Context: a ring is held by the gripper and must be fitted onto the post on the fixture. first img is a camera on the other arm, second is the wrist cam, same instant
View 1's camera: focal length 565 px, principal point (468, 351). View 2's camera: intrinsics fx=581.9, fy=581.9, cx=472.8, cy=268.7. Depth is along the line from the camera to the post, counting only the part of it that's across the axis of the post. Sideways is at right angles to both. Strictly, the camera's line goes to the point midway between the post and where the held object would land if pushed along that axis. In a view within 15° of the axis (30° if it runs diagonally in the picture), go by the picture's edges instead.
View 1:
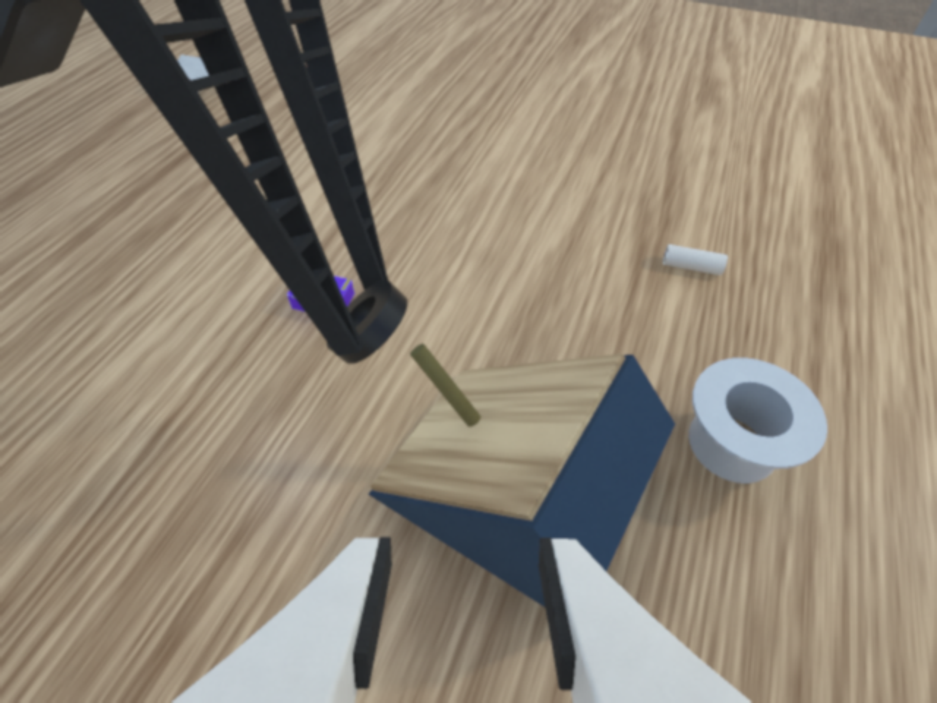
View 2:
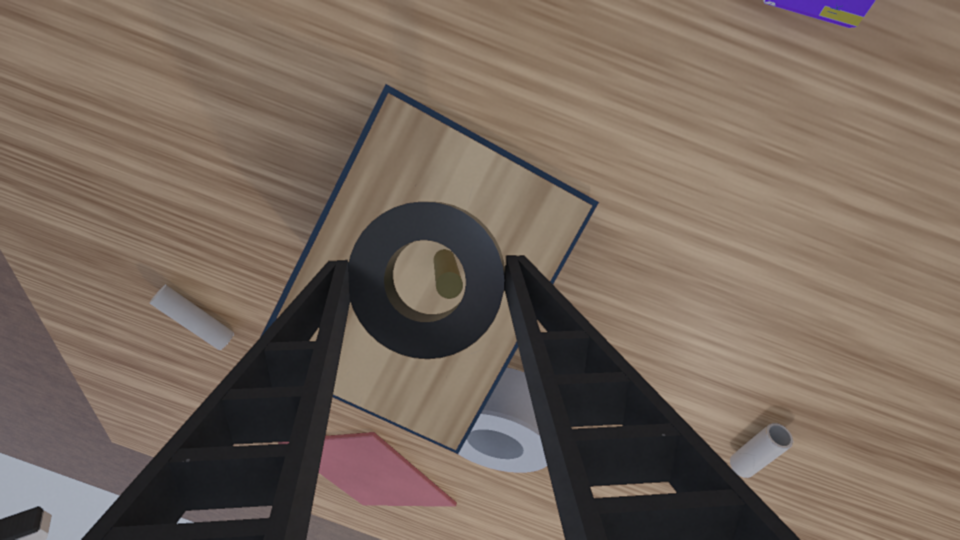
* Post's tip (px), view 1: (417, 349)
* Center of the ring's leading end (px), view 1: (375, 329)
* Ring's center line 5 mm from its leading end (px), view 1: (365, 319)
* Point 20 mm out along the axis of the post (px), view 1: (382, 306)
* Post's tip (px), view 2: (449, 285)
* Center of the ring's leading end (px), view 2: (431, 276)
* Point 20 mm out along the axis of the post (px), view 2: (453, 306)
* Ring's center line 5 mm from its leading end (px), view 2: (427, 279)
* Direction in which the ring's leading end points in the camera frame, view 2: [0.09, -0.12, 0.99]
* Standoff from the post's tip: 15.6 mm
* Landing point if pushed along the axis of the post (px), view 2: (430, 263)
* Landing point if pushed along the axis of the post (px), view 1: (402, 362)

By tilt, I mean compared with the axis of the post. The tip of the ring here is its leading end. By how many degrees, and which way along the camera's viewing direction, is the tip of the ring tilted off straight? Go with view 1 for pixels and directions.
6° away from the camera

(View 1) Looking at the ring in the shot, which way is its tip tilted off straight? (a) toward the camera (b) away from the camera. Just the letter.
b

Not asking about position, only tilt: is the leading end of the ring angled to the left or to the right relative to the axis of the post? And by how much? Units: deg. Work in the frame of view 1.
Right, 8°

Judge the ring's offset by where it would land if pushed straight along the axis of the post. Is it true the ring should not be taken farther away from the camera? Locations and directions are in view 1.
No

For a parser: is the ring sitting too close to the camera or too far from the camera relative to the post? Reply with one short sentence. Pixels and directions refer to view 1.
It is too close to the camera.

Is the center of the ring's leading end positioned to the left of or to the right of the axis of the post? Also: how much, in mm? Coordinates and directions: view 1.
Left, 6.9 mm

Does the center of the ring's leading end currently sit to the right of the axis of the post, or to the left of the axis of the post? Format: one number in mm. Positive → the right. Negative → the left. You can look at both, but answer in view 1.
-6.9

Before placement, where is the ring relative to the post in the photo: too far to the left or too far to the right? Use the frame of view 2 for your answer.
It's too far to the left.

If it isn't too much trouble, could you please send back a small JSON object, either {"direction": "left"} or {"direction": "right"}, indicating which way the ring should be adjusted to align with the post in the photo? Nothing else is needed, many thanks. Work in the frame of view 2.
{"direction": "right"}
